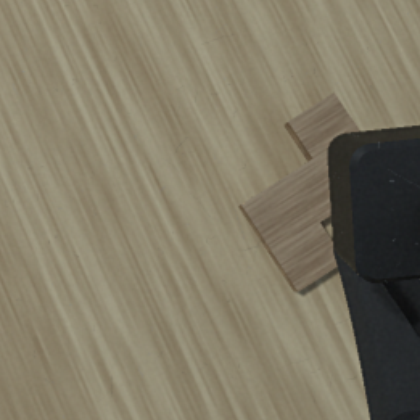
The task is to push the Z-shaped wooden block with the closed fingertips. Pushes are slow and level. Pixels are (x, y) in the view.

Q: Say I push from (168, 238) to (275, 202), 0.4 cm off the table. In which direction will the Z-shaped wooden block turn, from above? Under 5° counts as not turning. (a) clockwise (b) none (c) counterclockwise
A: b
